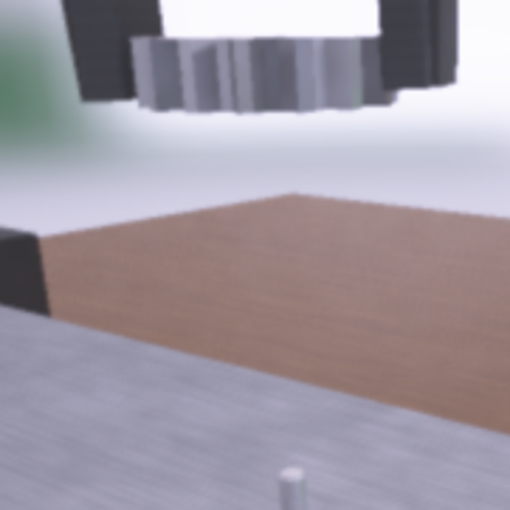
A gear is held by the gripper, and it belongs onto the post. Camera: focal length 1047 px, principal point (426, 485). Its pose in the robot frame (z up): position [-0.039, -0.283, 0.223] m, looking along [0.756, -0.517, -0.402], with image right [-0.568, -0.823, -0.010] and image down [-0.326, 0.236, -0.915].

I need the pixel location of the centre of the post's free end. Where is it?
(291, 472)
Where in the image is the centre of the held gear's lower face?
(270, 104)
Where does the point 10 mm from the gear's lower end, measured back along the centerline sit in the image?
(266, 44)
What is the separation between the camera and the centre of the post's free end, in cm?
21.9 cm
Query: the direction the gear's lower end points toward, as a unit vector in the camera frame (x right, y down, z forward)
[0.01, 0.92, 0.40]
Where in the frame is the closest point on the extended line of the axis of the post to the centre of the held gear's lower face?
(267, 105)
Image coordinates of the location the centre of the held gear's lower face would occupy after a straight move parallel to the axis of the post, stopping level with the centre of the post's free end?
(294, 471)
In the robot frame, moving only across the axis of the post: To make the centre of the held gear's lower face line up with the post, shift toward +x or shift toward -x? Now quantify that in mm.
0.2 mm -x
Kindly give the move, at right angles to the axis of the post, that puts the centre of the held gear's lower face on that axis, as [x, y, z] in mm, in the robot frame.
[-0.2, 0.8, 0.0]
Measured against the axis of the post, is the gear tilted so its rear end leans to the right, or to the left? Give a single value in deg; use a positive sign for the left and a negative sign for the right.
0
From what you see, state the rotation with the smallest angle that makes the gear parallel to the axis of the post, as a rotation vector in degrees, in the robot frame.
[0, 0, 0]
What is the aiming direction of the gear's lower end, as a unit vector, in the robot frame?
[0.00, 0.00, -1.00]
